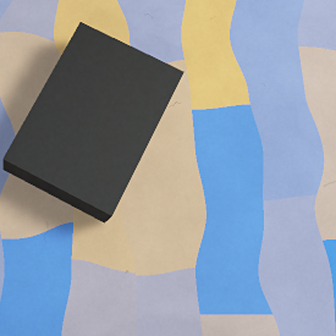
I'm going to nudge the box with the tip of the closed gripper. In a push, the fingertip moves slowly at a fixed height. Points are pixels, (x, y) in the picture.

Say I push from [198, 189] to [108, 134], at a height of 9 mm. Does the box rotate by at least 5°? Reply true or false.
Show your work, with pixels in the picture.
In the picture, it goes mostly left.
The center of mass is at [92, 121].
The push's line passes through the center of mass.
Pushing left, through the center of mass, slides it with almost no turn.
Answer: false
